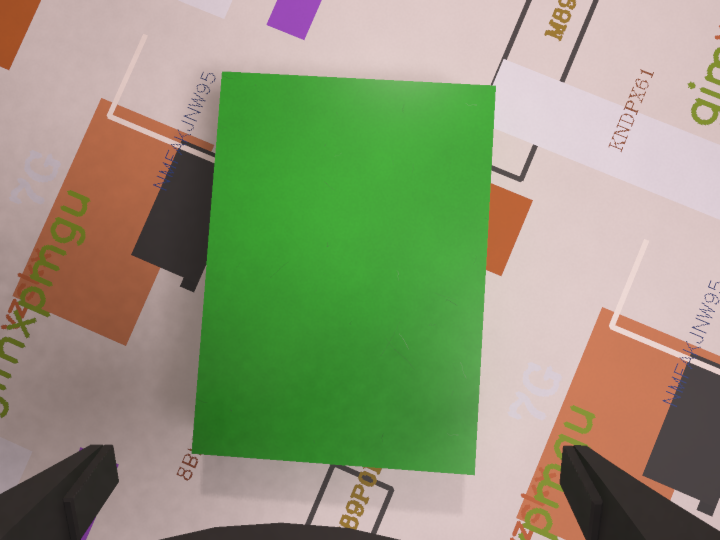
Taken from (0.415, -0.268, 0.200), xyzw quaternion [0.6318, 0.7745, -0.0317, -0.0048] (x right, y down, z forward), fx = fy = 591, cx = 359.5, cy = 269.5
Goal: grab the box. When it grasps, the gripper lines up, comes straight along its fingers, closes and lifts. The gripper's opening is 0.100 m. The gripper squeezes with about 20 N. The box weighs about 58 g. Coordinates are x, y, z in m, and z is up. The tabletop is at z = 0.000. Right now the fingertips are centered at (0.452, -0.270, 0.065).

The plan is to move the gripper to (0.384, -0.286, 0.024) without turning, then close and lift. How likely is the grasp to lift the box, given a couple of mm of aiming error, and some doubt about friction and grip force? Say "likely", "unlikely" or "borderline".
borderline
